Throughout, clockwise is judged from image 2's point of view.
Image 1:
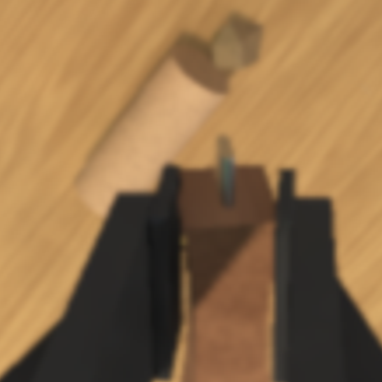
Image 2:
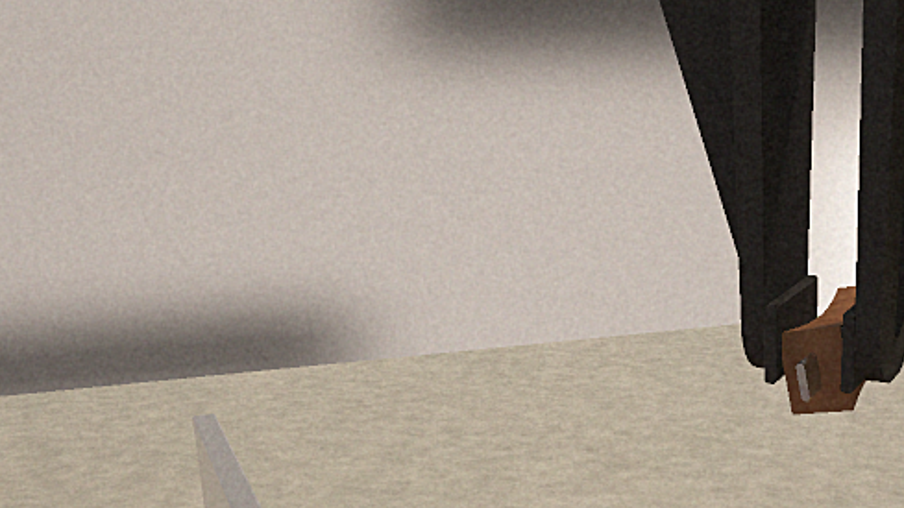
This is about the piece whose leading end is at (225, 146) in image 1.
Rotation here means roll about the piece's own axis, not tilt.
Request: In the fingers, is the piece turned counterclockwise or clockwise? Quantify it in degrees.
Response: 12 deg counterclockwise
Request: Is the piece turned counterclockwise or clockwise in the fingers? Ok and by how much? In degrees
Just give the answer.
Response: 12 deg counterclockwise
